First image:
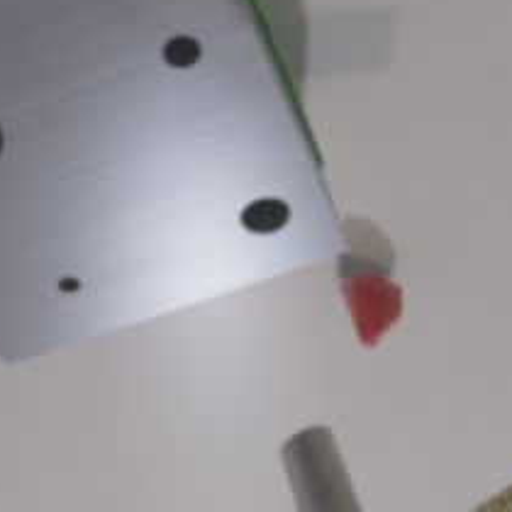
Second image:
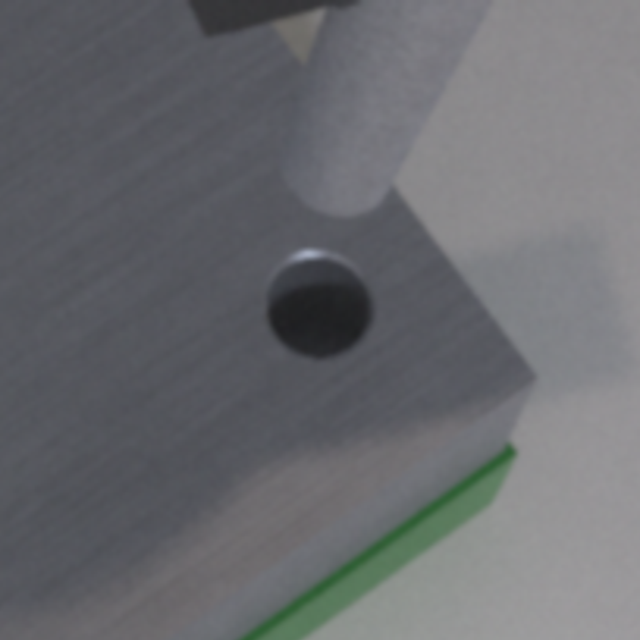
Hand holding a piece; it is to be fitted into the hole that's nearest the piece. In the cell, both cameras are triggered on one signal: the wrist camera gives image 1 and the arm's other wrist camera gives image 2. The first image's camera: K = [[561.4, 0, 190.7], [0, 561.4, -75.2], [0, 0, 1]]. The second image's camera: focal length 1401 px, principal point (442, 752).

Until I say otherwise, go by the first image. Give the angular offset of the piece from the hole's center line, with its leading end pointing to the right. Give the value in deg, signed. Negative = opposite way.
-10

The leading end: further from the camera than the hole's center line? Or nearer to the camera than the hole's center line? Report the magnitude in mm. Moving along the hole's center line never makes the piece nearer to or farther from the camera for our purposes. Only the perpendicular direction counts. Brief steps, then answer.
The first image: leading end at (305, 441), hole at (265, 216)
The second image: leading end at (335, 158), hole at (318, 305)
Let g be the gap along the axis, d the offset away from the first image's camera, and s the offset to the right in the first image
s ≈ -1.2 mm
In the first image it looks 27.1 mm out along the axis: 0.78 g + 0.62 d = 27.1
In the second image it looks 8.8 mm out along the axis: 0.39 g - 0.81 d + 0.43 s = 8.8
Solving: g = 31.7 mm, d = 3.8 mm
Answer: Further, 3.8 mm
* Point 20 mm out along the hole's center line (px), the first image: (290, 330)
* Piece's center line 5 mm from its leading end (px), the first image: (322, 489)
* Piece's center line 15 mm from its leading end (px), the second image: (399, 19)
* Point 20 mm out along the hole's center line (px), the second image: (323, 190)
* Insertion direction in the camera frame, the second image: [-0.10, 0.09, 0.99]
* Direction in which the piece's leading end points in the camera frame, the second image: [-0.30, 0.09, 0.95]
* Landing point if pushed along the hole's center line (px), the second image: (325, 349)
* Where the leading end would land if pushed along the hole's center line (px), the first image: (262, 231)
